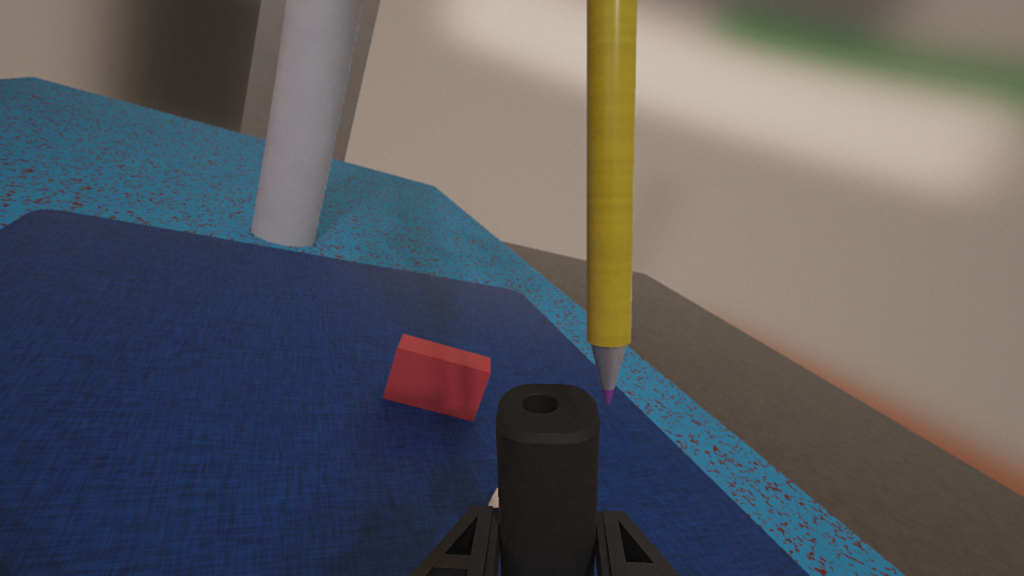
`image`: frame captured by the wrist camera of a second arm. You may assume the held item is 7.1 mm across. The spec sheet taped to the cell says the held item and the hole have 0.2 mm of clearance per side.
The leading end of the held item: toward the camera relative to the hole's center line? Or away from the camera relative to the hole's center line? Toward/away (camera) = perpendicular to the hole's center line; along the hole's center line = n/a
toward
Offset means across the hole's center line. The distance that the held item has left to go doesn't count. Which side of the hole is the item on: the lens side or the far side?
the lens side
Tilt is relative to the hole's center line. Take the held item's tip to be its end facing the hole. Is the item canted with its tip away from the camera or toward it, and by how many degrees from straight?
Tip toward the camera, 6°
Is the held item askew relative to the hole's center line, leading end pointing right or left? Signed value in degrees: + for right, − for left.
1
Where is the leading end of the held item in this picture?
(607, 402)
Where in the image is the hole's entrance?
(540, 402)
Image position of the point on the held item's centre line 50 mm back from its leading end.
(610, 84)
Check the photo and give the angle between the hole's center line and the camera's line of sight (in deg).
59°
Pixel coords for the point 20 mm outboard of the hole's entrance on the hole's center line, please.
(539, 311)
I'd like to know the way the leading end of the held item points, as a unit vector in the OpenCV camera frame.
[0.03, 0.98, 0.19]
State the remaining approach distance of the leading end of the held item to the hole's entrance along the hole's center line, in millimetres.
9.5 mm
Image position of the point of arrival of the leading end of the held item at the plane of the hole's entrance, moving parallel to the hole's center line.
(605, 451)
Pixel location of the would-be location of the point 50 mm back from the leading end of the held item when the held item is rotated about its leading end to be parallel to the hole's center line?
(622, 77)
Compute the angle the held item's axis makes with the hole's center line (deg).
6°
